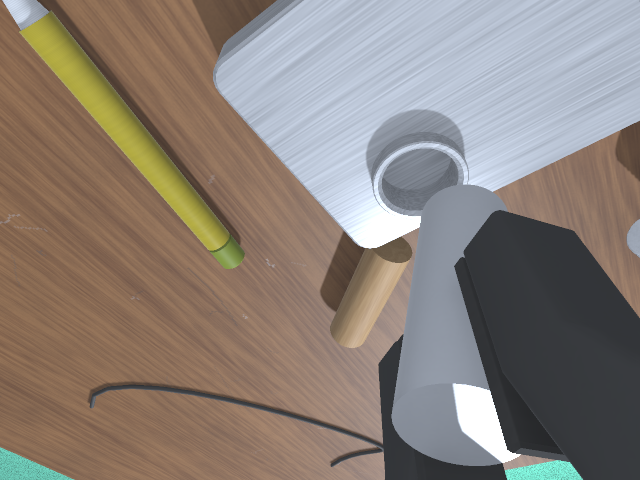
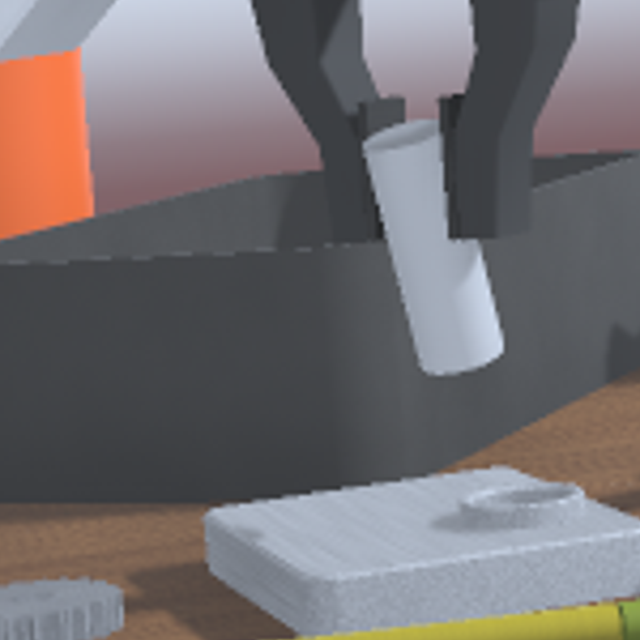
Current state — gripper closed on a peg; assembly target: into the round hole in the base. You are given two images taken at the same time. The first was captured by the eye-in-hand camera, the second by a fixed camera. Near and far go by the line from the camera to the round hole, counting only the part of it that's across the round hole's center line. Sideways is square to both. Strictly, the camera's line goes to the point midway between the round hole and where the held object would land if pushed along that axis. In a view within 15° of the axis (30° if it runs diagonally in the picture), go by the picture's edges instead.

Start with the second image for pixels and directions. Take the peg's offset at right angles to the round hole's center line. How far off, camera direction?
6.5 mm too far from the camera.
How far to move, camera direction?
6.5 mm toward the camera.
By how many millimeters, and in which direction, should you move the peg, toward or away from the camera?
6.5 mm toward the camera
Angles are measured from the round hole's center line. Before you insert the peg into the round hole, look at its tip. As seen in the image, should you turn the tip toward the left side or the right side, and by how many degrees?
The left side, 9 degrees
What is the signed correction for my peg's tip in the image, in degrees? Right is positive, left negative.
-9°
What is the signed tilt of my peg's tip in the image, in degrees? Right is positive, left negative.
9°
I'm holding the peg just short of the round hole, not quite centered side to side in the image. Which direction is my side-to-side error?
Leftward.
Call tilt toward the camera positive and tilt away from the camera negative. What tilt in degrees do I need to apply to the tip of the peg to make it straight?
+12°
